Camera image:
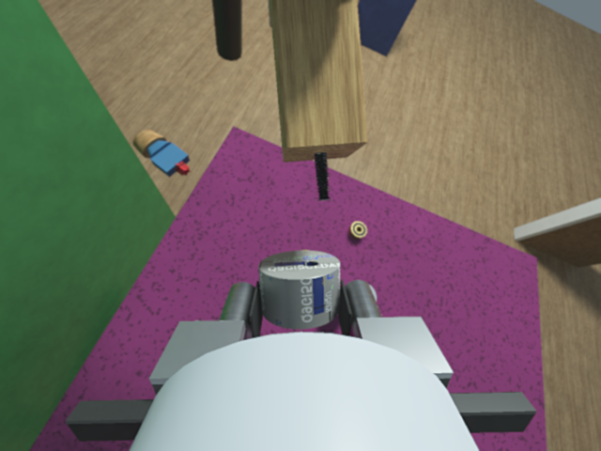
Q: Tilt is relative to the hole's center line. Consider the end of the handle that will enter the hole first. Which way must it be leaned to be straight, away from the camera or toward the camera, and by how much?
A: Away from the camera, 7°

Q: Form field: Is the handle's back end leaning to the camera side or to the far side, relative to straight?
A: The back end leans 7° to the far side.

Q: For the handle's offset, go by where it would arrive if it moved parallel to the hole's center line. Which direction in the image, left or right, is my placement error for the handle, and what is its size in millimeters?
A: Right, 7 mm

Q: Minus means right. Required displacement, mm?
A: 7 mm

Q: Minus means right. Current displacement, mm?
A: -7 mm

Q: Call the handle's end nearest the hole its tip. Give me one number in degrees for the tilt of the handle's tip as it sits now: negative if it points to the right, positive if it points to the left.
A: -4°

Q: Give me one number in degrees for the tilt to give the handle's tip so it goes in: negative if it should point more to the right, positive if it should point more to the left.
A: +4°
